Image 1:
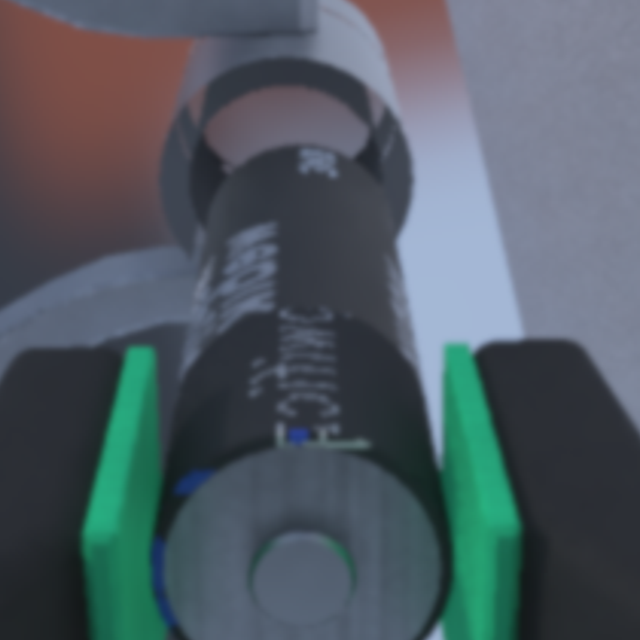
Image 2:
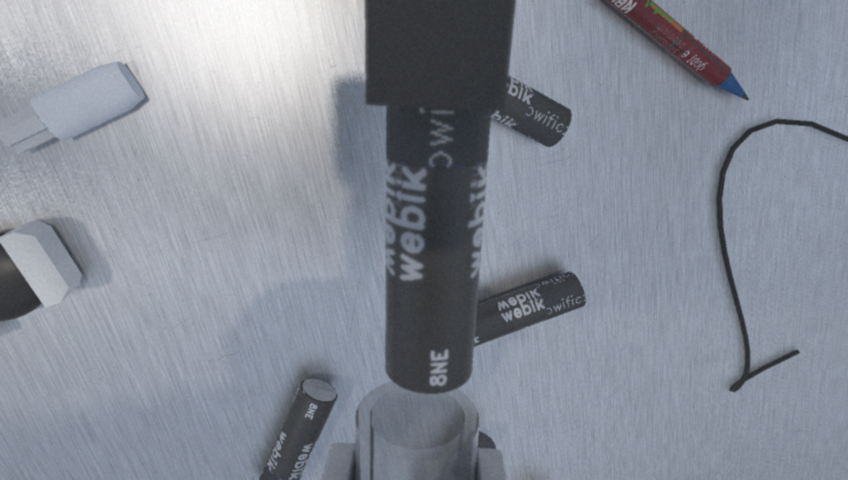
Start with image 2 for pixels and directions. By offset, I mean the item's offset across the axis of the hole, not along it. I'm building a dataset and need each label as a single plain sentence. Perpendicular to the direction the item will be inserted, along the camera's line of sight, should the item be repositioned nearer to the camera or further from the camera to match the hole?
It should be repositioned nearer to the camera.

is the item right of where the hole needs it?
yes

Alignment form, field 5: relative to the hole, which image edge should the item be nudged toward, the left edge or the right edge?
Left edge

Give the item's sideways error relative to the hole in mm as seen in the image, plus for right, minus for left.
+1.9 mm
